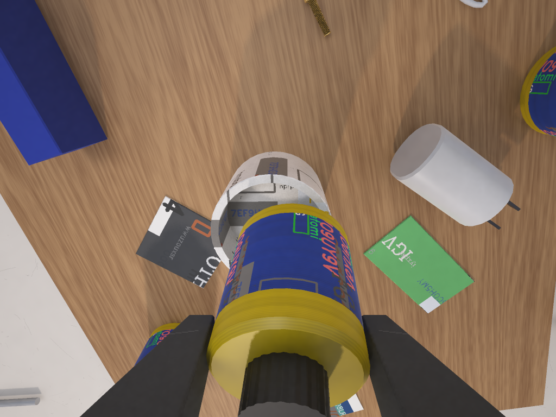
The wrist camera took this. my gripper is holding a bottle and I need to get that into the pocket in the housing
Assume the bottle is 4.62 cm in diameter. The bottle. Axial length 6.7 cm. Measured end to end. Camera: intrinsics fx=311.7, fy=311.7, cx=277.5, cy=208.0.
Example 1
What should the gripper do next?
Swing the bottle's tail end 2° right and 12° closer to the camera, pivoting on its leading end. Move the bottle 9.4 mm left. Then slide it straight in.
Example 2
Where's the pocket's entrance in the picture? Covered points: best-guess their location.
(271, 234)
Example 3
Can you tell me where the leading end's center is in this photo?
(292, 246)
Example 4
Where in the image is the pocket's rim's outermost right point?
(325, 236)
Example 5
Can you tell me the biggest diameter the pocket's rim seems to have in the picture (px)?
107
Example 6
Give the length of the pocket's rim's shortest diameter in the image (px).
96
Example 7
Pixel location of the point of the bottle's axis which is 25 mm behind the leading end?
(290, 292)
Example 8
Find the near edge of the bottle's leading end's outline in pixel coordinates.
(294, 205)
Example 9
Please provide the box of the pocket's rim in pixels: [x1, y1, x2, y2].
[218, 183, 325, 279]
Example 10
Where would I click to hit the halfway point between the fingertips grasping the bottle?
(287, 326)
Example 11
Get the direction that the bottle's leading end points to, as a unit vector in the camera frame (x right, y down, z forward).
[0.07, -0.55, 0.83]
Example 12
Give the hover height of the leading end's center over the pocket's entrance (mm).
11.2
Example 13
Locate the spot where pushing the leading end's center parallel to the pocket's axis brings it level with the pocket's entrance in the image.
(292, 234)
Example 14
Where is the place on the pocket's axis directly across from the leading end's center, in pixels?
(270, 246)
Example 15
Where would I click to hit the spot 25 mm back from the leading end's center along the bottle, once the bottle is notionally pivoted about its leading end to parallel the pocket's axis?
(294, 281)
